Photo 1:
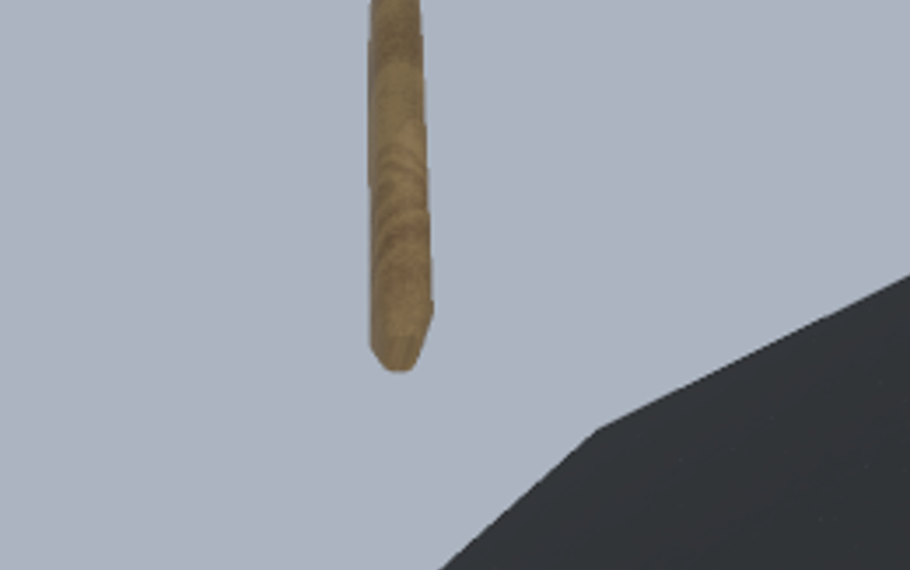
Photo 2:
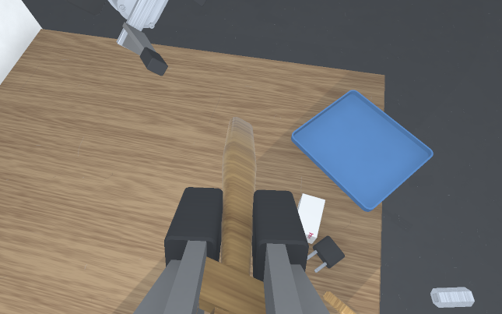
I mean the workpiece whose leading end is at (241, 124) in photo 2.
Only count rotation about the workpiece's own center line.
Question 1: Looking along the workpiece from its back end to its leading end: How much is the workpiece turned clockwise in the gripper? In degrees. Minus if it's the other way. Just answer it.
27
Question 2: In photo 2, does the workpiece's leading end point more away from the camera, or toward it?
Away
